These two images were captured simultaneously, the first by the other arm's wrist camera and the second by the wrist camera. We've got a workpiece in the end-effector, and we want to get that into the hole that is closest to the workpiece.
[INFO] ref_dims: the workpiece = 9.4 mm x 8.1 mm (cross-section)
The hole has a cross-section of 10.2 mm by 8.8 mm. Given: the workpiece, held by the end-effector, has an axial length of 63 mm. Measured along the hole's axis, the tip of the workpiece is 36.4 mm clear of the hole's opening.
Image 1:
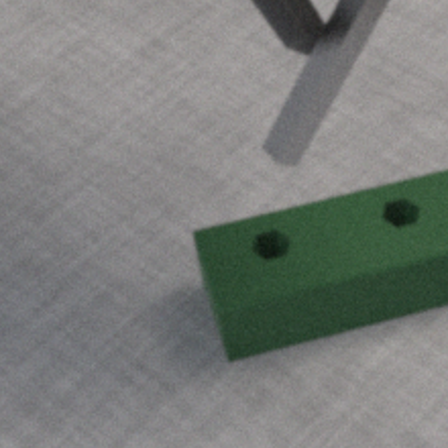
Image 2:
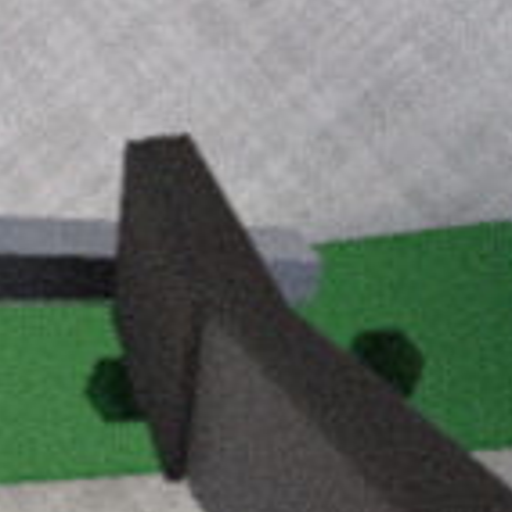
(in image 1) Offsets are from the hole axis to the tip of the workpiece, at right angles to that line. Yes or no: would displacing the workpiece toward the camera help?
No
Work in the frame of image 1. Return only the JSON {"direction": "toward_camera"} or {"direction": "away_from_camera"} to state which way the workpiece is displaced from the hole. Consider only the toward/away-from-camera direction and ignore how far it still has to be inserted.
{"direction": "toward_camera"}
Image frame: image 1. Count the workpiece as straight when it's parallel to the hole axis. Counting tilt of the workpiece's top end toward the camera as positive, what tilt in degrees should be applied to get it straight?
6°
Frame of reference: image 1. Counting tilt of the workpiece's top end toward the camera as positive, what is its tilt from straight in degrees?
-6°
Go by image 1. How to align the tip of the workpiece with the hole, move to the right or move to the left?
left
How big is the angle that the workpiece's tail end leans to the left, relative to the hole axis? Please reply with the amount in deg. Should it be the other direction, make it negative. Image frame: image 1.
-29
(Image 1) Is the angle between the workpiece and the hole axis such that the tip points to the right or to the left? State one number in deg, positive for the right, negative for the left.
-29
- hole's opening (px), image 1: (271, 244)
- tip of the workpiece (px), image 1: (280, 153)
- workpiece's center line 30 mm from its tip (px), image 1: (345, 33)
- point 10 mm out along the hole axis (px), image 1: (267, 215)
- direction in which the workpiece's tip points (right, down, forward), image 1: [-0.47, 0.58, 0.67]
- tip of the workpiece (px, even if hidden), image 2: (290, 268)
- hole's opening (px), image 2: (383, 364)
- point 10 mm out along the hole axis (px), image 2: (369, 361)
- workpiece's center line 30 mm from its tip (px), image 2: (79, 263)
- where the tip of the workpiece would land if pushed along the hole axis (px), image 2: (349, 293)
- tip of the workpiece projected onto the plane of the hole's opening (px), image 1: (292, 269)
